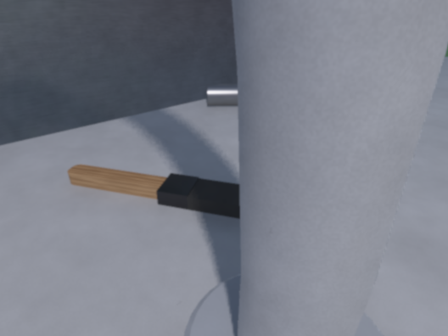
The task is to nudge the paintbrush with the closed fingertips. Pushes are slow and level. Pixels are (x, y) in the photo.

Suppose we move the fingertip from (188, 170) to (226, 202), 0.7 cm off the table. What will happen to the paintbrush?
It slides, and turns clockwise by about 15° (seen from above).
